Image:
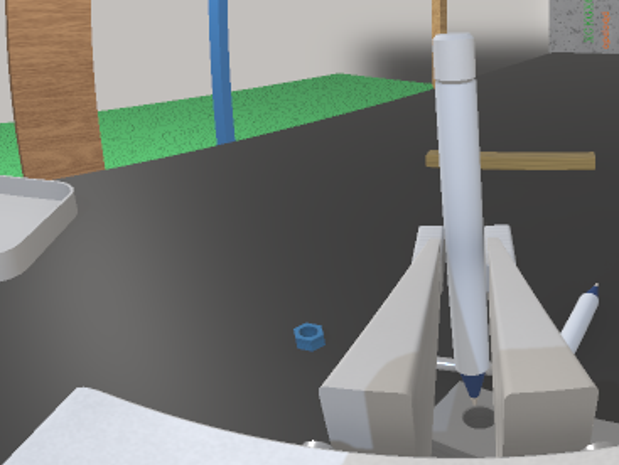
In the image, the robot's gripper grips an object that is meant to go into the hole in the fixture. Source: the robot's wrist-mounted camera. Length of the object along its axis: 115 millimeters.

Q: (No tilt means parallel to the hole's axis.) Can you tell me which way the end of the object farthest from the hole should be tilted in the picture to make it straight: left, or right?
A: Right
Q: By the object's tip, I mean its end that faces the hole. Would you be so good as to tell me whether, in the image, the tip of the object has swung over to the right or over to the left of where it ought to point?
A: It has swung 2.0° over to the right.
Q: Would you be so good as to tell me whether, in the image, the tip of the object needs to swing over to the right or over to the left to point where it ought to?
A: It needs to swing 2.0° over to the left.
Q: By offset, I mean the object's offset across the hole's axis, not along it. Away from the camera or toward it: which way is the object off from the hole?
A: toward
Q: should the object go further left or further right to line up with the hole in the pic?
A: further right
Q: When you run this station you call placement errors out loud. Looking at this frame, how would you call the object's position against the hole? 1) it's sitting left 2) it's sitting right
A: 1
